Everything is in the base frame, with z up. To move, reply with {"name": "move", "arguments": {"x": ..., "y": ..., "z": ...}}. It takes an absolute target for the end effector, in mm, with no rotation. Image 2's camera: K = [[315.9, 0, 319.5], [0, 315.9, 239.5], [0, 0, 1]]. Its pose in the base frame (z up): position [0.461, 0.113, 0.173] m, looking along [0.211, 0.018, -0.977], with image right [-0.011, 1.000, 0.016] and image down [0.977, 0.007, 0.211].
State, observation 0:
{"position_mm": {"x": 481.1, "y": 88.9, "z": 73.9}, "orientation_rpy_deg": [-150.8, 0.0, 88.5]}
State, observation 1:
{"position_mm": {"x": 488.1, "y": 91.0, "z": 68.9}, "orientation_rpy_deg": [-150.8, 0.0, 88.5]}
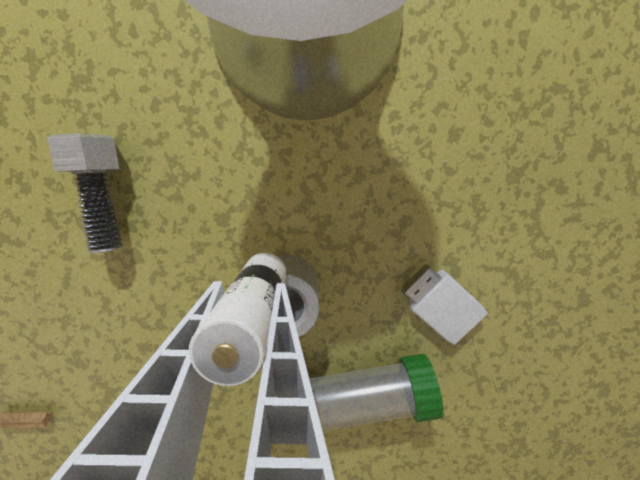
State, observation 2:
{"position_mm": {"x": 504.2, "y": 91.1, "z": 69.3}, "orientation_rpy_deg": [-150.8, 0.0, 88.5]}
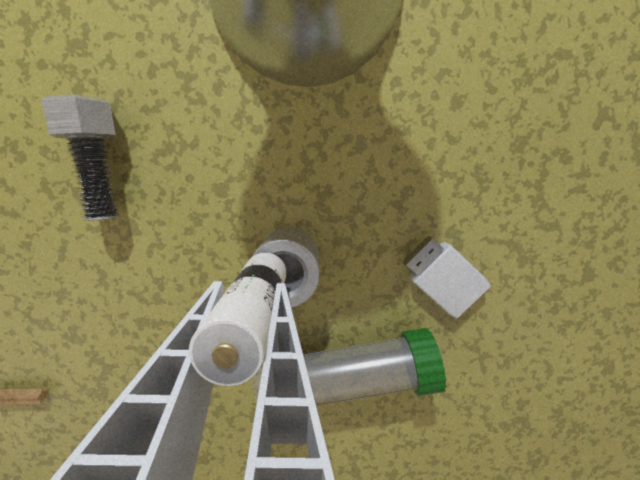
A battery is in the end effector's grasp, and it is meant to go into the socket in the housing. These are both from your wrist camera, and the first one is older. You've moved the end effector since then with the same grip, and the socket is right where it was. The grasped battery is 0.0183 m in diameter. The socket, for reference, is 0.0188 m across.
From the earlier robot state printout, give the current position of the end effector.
{"x": 504.2, "y": 91.1, "z": 69.3}

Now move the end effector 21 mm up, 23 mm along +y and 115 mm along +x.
{"name": "move", "arguments": {"x": 619.2, "y": 114.1, "z": 90.3}}
